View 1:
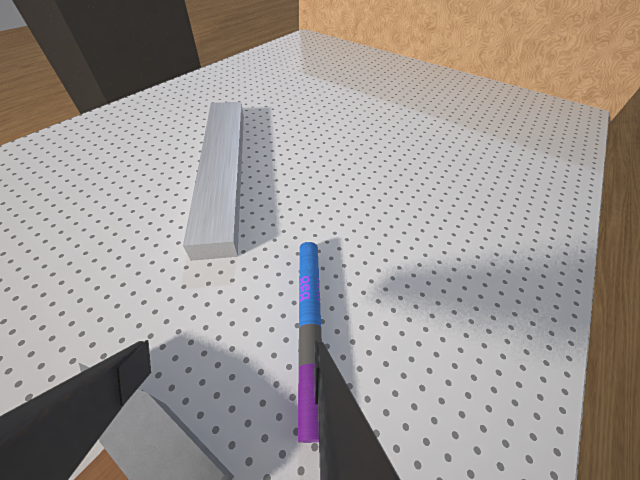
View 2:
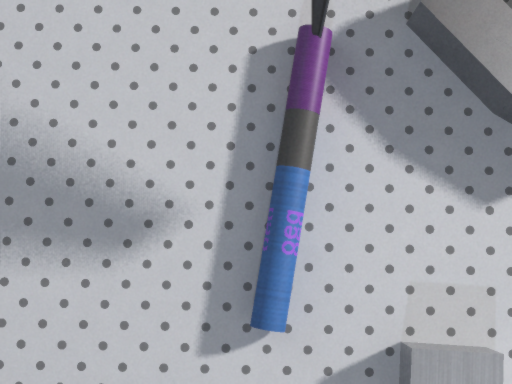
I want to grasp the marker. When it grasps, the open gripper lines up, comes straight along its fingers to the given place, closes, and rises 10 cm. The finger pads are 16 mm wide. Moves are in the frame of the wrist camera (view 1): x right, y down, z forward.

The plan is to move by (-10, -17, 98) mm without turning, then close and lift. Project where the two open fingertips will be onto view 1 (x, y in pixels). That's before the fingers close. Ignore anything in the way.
(209, 283) and (303, 284)

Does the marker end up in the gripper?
No.

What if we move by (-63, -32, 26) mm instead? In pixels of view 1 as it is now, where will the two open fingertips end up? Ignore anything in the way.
(58, 275) and (197, 277)

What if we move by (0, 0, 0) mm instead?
(149, 356) and (314, 356)

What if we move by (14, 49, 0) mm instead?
(182, 467) and (346, 464)

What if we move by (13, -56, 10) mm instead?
(189, 228) and (341, 231)

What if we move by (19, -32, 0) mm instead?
(194, 283) and (357, 285)

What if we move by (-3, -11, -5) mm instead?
(136, 335) and (307, 335)

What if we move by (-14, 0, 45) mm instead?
(169, 326) and (291, 327)
